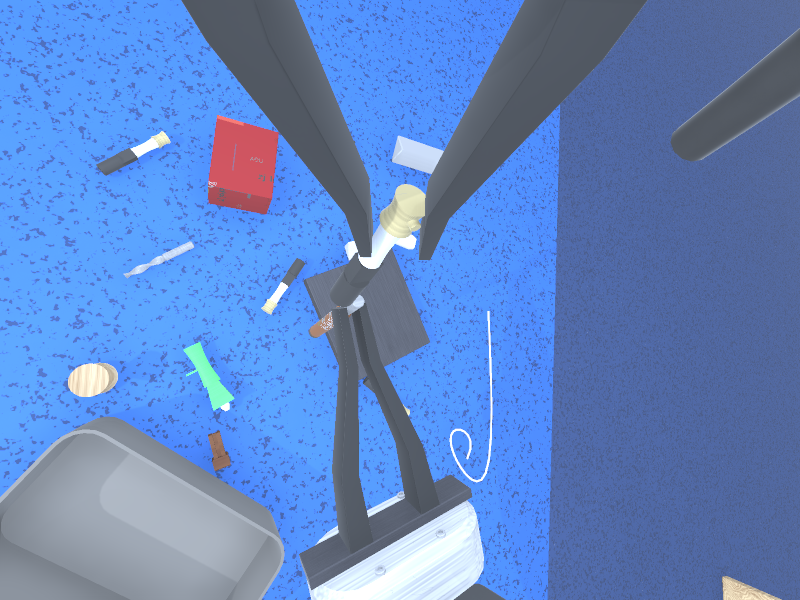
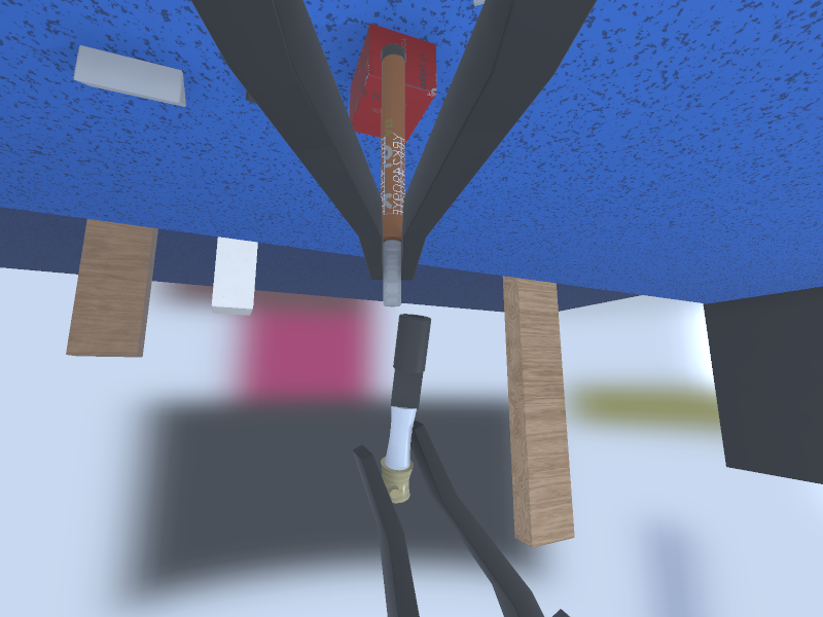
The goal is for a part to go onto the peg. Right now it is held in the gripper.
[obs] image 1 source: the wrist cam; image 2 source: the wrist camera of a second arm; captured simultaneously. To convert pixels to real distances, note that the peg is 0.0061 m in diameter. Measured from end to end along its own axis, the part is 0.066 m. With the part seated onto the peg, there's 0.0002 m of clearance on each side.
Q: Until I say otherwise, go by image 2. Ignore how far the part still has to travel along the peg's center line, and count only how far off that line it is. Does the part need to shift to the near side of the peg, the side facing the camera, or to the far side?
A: near

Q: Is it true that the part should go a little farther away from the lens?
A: No

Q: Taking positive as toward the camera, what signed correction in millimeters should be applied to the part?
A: +3.6 mm

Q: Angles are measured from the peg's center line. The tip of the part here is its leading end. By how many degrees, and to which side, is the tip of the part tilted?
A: 6.6° to the right

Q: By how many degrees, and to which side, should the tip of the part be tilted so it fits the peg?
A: 6.6° to the left

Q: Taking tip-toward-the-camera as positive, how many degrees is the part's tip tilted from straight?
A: 10.8 degrees

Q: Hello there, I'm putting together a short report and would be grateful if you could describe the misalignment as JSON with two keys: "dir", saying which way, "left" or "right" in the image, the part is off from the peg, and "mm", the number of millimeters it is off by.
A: {"dir": "right", "mm": 8.0}

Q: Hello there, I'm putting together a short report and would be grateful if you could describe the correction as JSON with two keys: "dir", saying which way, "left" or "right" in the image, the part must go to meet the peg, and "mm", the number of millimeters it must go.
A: {"dir": "left", "mm": 8.0}

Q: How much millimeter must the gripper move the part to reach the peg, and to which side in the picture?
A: 8.0 mm to the left
